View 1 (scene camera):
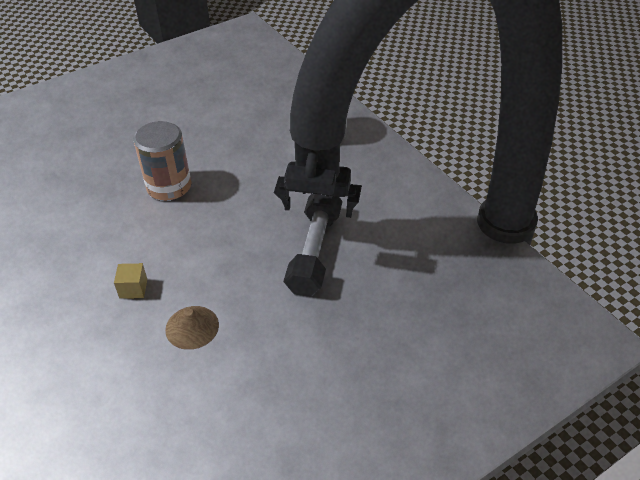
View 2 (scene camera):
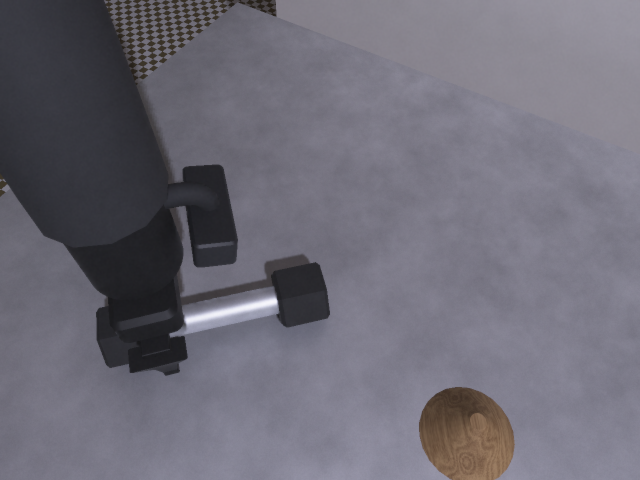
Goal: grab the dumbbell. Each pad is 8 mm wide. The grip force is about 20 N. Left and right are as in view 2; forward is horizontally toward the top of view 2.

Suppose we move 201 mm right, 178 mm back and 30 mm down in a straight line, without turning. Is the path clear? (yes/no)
no
